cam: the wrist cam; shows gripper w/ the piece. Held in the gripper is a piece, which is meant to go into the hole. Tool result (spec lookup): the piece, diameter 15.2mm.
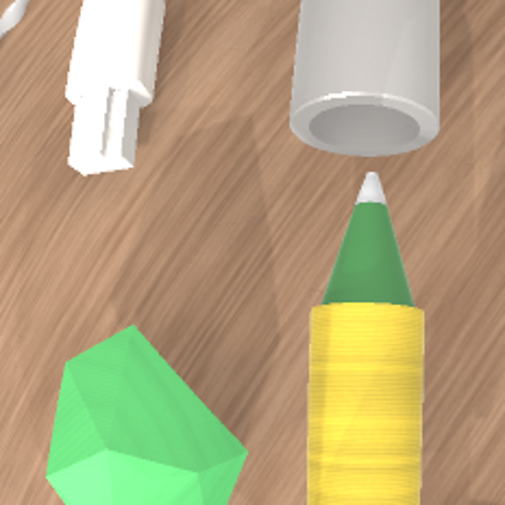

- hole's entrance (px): (364, 129)
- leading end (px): (372, 174)
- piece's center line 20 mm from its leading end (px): (367, 314)
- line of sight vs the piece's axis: 69°
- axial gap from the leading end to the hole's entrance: 9.5 mm
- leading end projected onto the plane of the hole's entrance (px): (374, 114)
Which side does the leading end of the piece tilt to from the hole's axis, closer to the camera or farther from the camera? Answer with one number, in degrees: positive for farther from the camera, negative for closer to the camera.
0
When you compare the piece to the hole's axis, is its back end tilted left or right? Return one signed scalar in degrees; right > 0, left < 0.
0
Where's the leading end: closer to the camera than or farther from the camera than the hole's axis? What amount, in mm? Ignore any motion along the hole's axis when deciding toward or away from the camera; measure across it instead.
5.2 mm closer
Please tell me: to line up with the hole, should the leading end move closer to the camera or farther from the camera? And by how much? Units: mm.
5.2 mm farther
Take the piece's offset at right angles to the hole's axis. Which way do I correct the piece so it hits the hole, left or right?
left
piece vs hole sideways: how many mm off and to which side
1.4 mm, right
